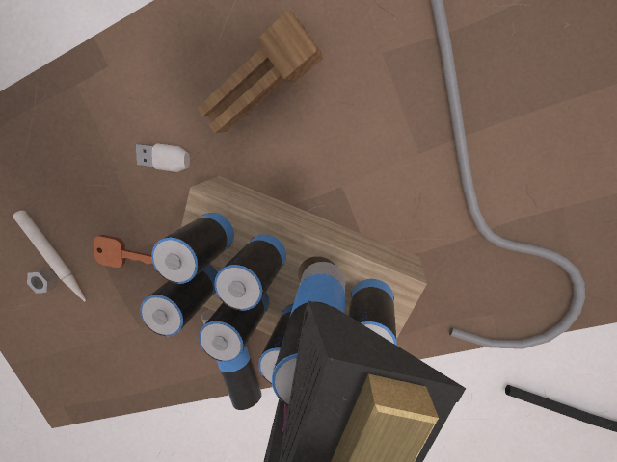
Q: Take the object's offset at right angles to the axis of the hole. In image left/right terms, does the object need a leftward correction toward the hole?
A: Yes
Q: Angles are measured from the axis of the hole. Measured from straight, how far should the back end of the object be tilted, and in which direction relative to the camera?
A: 2°, away from the camera
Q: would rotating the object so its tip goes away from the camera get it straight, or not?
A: no
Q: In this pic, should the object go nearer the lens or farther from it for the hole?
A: Farther
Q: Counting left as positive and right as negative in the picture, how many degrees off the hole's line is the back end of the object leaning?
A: -4°
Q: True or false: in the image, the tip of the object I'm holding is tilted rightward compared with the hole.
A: False
